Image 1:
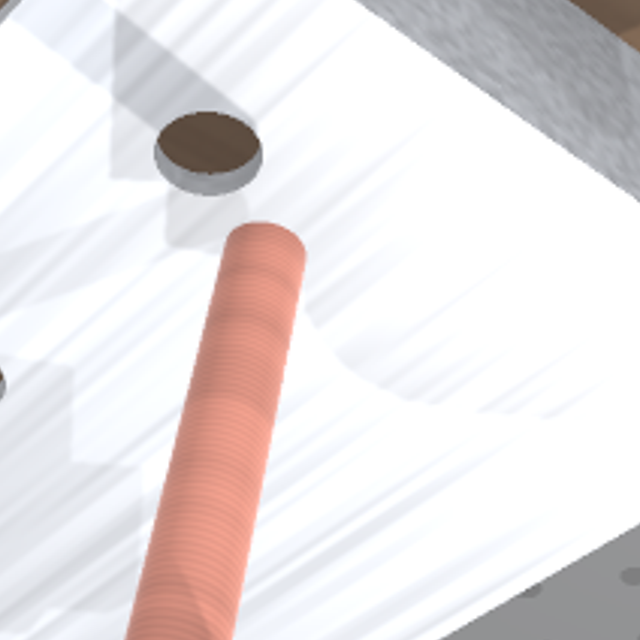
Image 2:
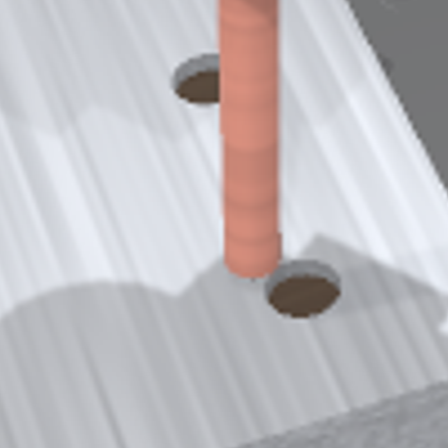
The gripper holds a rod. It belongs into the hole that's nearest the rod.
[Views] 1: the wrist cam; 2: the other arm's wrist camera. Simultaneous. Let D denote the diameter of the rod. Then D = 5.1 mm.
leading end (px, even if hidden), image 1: (267, 244)
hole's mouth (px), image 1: (208, 154)
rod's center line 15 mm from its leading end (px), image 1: (226, 425)
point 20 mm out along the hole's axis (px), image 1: (197, 384)
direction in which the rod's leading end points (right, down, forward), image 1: [0.29, -0.59, 0.76]
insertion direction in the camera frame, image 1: [0.14, -0.59, 0.79]
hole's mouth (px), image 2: (302, 288)
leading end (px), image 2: (252, 265)
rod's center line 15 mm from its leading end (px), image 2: (250, 133)
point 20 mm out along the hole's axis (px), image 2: (285, 136)
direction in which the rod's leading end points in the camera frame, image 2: [-0.01, 0.73, 0.69]
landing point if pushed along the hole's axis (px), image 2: (258, 306)
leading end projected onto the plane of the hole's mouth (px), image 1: (267, 184)
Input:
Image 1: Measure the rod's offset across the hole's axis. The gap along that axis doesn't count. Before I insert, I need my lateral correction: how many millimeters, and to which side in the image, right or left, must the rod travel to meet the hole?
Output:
3.8 mm, left
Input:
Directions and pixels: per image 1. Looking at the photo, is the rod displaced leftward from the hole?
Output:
No
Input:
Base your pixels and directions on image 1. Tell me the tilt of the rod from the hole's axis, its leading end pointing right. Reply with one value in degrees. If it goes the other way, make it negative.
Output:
8
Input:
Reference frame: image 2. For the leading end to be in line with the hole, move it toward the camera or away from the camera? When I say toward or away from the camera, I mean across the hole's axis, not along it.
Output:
away
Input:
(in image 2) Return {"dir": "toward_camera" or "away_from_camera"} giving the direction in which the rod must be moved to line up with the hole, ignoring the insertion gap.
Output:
{"dir": "away_from_camera"}
